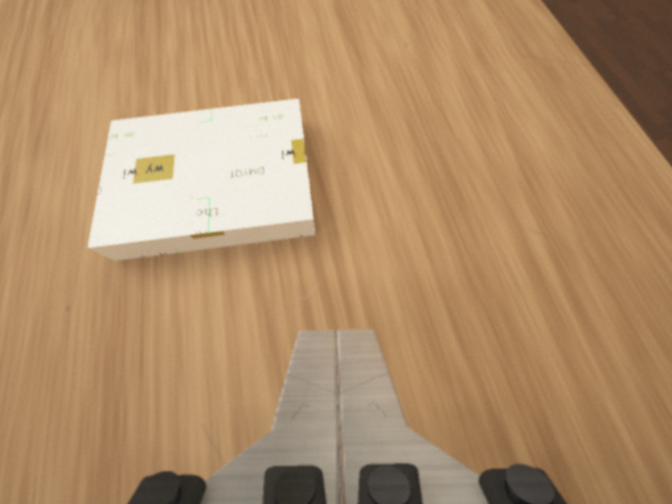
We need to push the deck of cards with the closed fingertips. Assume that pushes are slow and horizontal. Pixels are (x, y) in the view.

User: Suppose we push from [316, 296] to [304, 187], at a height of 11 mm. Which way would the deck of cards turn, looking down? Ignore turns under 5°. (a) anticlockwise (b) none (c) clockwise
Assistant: a
